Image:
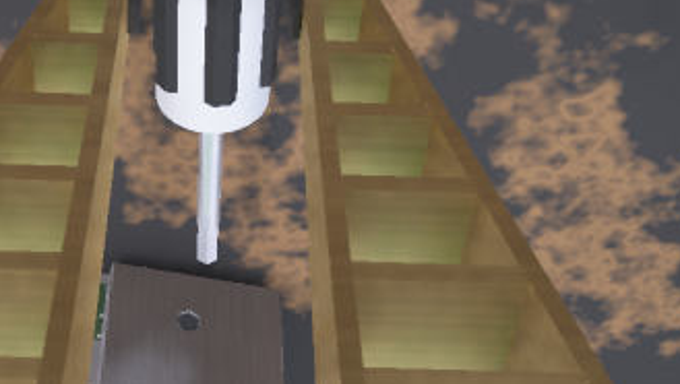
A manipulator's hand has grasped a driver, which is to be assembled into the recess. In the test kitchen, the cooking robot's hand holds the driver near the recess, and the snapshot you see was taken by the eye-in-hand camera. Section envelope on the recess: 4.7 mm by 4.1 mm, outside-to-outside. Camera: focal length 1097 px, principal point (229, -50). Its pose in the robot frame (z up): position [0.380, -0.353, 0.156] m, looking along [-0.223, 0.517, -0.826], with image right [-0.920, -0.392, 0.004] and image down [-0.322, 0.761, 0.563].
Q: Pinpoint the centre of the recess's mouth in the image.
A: (188, 320)
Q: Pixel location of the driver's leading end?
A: (207, 256)
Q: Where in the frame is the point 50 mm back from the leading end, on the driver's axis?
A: (213, 65)
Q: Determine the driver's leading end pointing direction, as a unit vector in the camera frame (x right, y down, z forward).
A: [-0.03, 0.81, 0.58]
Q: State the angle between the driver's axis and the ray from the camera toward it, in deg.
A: 39°
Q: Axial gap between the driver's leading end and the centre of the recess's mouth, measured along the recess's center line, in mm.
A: 18 mm
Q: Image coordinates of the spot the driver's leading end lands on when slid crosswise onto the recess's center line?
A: (209, 265)
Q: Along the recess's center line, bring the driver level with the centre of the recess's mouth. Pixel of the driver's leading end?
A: (186, 311)
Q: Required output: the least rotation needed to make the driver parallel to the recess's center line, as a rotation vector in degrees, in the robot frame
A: [1, 0, -12]
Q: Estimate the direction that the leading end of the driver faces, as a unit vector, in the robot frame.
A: [-0.36, 0.93, -0.02]
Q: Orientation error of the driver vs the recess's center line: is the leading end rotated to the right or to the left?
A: right
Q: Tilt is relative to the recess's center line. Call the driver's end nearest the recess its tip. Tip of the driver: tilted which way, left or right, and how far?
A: 12° to the right
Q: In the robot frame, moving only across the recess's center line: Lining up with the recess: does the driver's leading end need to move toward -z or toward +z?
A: +z
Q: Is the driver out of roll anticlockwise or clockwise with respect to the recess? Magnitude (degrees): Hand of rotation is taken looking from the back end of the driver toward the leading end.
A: Hard to tell from this view: probably between 14° clockwise and 14° anticlockwise. A closer look or another angle would help.
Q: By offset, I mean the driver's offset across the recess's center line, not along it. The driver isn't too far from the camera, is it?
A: Yes, it is.
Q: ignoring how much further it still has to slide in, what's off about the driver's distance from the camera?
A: it's too far
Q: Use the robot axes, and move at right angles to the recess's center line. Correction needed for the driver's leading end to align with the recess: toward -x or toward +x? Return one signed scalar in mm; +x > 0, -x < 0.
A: 0
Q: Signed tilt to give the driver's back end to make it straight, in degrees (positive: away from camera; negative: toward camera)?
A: +5°
